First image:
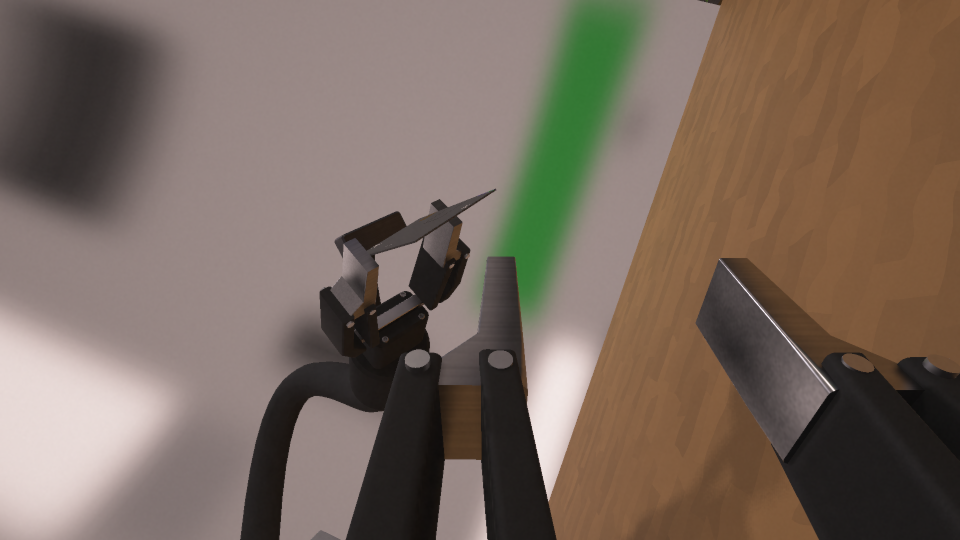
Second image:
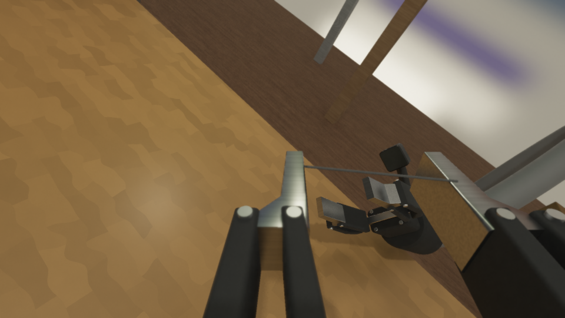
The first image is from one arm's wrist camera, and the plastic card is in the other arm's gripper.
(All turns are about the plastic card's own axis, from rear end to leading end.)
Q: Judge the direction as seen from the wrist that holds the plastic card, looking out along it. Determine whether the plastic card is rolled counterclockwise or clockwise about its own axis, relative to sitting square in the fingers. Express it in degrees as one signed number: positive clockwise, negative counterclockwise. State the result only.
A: 5
